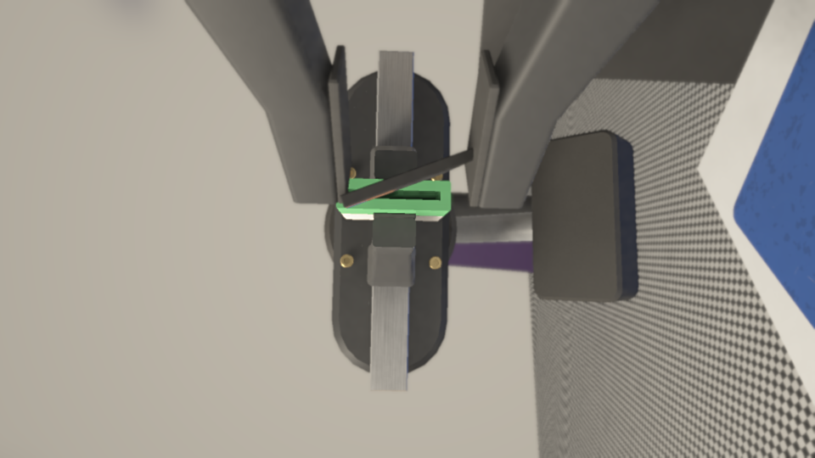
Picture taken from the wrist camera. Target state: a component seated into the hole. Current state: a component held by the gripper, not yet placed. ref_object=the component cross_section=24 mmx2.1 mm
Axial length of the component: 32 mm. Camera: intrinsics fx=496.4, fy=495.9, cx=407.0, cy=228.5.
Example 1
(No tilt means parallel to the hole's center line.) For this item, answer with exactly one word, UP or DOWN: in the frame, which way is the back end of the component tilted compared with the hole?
DOWN
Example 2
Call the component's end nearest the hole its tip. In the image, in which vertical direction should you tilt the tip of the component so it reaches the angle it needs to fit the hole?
Down
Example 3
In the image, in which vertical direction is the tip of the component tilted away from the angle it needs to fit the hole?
Up
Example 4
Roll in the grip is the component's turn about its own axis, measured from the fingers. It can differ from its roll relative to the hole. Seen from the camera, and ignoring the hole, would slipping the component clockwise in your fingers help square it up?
Yes
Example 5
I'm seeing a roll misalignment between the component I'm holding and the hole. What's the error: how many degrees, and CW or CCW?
21.7° CCW
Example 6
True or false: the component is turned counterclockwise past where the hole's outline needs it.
True
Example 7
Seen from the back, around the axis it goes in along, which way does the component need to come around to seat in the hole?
Clockwise
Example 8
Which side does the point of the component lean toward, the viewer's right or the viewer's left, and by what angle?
The viewer's left, 3.3°
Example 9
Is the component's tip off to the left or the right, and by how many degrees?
The left, 3.3°
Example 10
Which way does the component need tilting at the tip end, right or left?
Right
